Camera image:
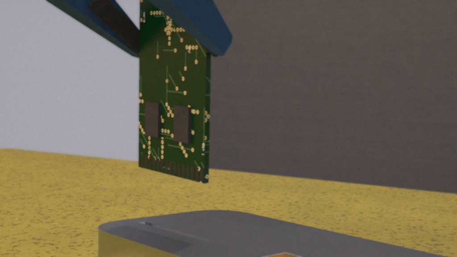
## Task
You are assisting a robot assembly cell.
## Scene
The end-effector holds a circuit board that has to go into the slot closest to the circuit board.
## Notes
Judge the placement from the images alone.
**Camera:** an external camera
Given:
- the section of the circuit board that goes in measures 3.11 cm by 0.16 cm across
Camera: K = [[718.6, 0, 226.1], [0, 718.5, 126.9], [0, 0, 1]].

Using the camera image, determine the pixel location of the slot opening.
(173, 230)
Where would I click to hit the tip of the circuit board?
(171, 174)
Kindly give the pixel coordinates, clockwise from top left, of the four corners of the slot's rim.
(138, 222), (145, 221), (212, 240), (205, 241)
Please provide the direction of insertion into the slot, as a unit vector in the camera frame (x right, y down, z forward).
[-0.02, 1.00, 0.06]
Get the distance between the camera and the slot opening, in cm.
20.2 cm
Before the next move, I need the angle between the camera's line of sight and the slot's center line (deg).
79 degrees
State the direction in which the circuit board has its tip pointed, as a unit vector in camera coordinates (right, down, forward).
[-0.02, 0.99, 0.11]
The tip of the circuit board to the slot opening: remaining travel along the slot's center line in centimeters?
1.56 cm
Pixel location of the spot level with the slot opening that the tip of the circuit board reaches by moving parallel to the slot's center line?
(170, 230)
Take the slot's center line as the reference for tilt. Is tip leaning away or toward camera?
away
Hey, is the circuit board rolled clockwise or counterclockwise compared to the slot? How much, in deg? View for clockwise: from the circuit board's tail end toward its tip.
0 degrees
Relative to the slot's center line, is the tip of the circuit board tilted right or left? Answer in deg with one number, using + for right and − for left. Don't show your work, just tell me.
0
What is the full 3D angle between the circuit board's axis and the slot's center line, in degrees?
3 degrees
